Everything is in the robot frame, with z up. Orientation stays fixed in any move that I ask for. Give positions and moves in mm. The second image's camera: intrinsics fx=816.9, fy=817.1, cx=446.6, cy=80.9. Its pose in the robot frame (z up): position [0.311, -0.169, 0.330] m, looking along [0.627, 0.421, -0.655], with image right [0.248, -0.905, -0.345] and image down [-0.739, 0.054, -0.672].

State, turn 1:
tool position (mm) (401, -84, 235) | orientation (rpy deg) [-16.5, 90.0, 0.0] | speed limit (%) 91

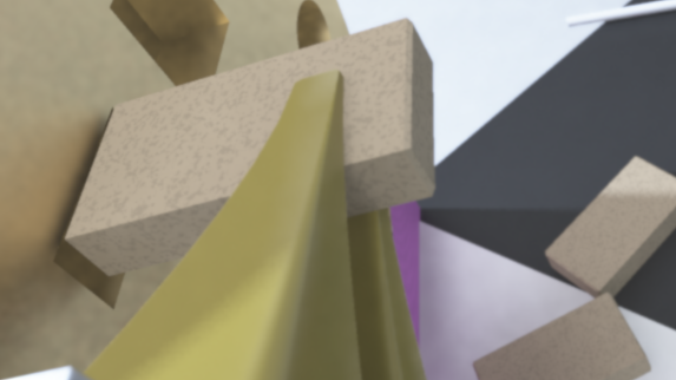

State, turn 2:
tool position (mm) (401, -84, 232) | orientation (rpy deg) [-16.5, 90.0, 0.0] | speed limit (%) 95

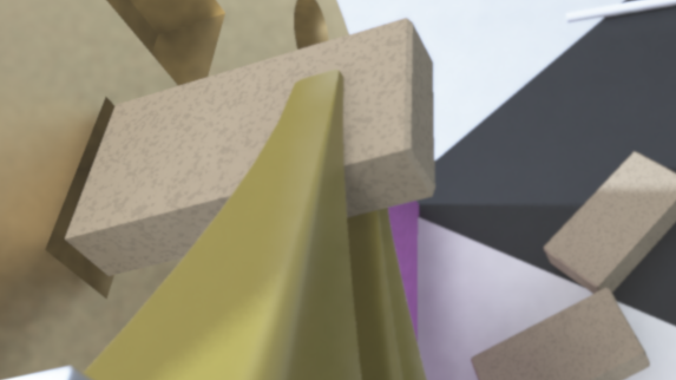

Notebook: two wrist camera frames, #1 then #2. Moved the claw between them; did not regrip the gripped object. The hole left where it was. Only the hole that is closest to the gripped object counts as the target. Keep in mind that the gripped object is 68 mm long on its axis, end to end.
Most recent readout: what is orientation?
[-16.5, 90.0, 0.0]
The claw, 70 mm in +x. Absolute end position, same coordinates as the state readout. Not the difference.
(471, -84, 232)
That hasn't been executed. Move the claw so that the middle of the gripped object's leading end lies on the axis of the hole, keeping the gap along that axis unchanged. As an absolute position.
(401, -84, 231)
